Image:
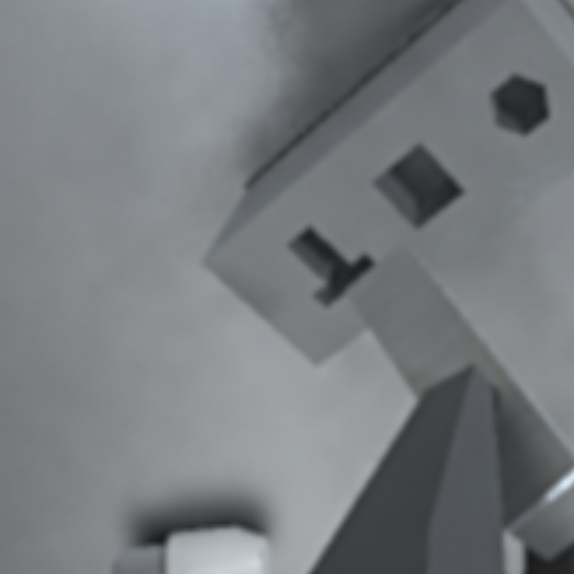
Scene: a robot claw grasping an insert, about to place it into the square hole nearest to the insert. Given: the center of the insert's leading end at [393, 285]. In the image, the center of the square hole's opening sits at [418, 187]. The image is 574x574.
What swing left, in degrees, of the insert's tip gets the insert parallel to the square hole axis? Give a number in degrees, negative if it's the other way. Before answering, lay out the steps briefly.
Tip at [393, 285]
30 mm back along its center line: [489, 416]
If it were straight, that would be at [362, 405]
The difference has a component of 127.7 px right
At about 8.3 px/mm, that's 127.7 / 8.3 = 15.4 mm
Its rear end leans asin(15.4 / 30) = 31° that way, so its tip points left
So: -31

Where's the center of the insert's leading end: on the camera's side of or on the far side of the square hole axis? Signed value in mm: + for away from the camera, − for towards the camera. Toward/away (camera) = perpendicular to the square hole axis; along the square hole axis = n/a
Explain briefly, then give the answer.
Tip at [393, 285], square hole at [418, 187]
Gap along the axis ≈ 36.1 mm
Pushed straight in, it lands at [418, 187]
Its miss has a component of 0.0 px towards the camera
Scale that way ≈ 5.36 px/mm
Offset = 0.0 / 5.36 = 0.0 mm
So: 0.0

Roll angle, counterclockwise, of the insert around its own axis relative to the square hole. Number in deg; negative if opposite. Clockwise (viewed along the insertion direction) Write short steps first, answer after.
Across its tip, its midline runs from [367, 307] to [419, 263]
Matched to the square hole, that would run from [370, 309] to [416, 260]
So it's rolled about 8° clockwise
So: -8

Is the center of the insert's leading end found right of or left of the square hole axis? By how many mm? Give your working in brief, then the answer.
Tip at [393, 285], square hole at [418, 187]
Gap along the axis ≈ 36.1 mm
Pushed straight in, it lands at [418, 187]
Its miss has a component of 0.0 px left
Scale that way ≈ 5.86 px/mm
Offset = 0.0 / 5.86 = 0.0 mm
So: 0.0 mm
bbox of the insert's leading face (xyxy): [347, 243, 436, 325]
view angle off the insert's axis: 42°
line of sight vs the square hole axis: 23°
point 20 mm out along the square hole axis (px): [405, 237]
